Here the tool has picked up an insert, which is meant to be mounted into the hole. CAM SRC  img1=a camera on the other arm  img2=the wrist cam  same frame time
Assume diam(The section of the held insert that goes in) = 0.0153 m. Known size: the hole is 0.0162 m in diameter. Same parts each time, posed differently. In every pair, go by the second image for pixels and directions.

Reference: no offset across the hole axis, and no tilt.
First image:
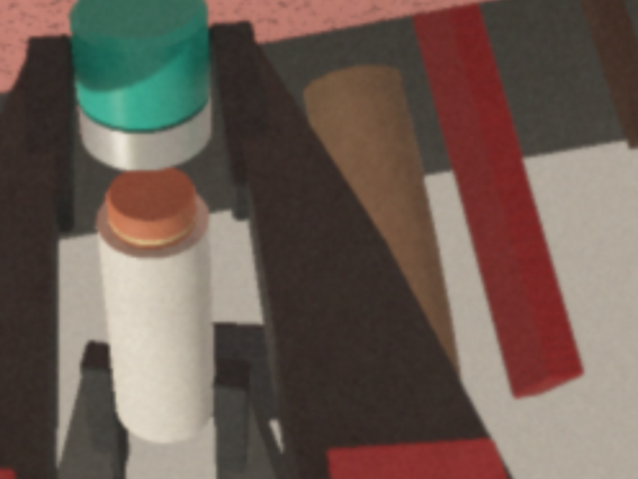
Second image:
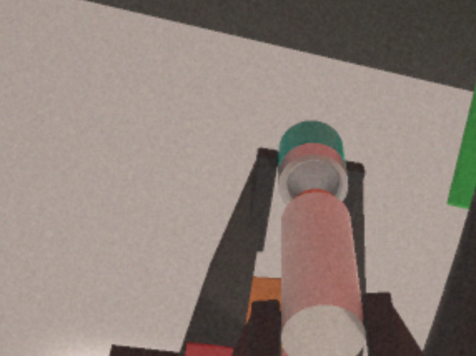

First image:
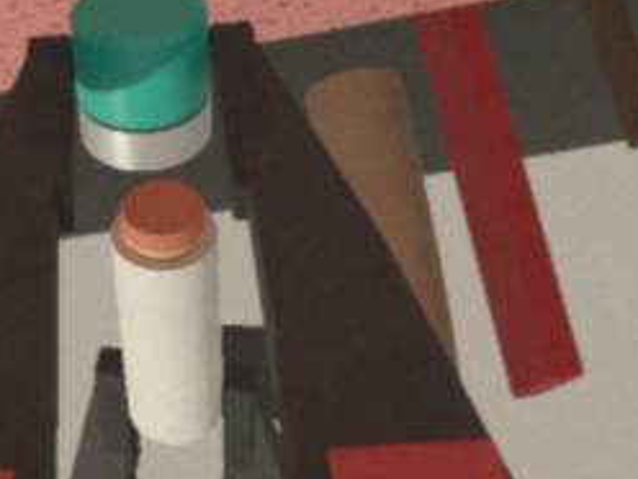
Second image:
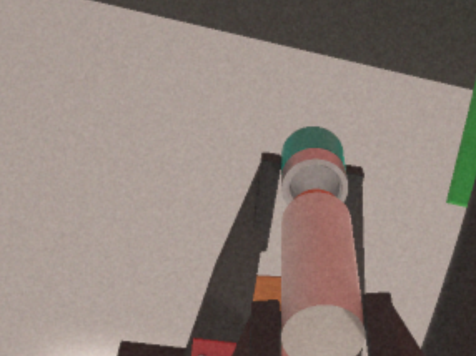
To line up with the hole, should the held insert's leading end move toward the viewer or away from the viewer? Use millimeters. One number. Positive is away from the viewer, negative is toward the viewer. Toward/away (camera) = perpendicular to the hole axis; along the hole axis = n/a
6.5

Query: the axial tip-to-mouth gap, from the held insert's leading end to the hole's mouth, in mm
23.3

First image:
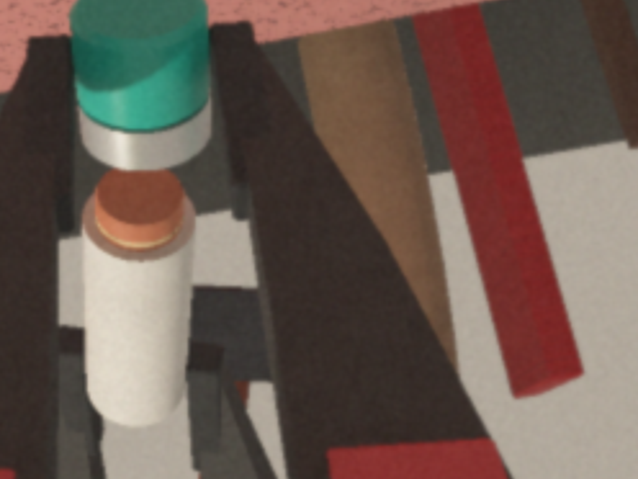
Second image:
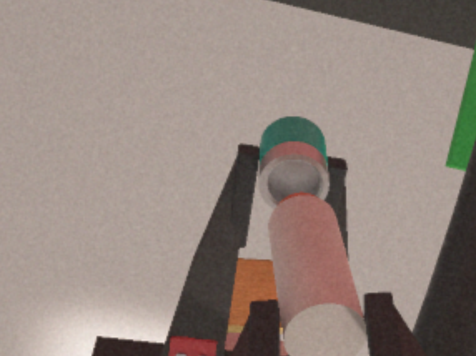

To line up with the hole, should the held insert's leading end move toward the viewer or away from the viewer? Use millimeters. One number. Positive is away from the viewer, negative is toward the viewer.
-1.8

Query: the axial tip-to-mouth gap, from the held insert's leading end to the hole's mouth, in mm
12.8

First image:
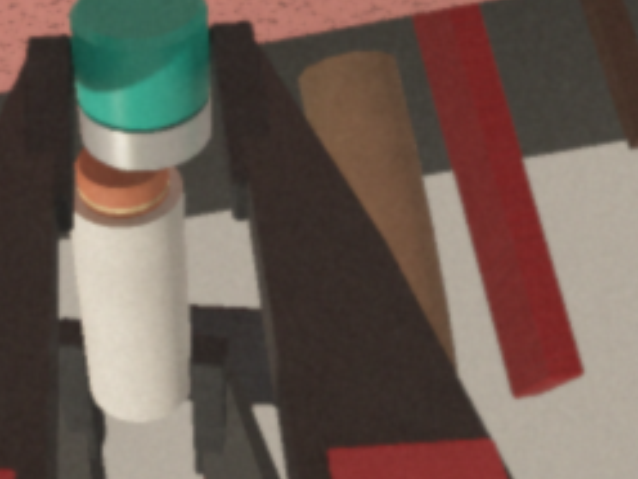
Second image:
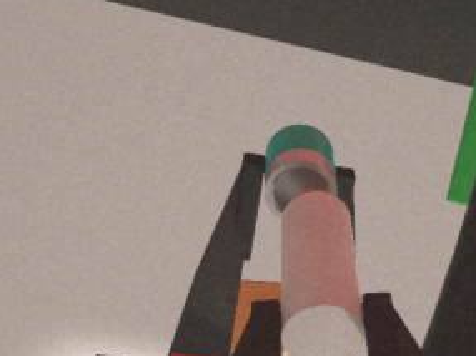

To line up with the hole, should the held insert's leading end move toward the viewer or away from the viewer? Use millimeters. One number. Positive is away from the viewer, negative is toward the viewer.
-3.0

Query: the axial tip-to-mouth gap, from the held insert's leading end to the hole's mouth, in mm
4.5
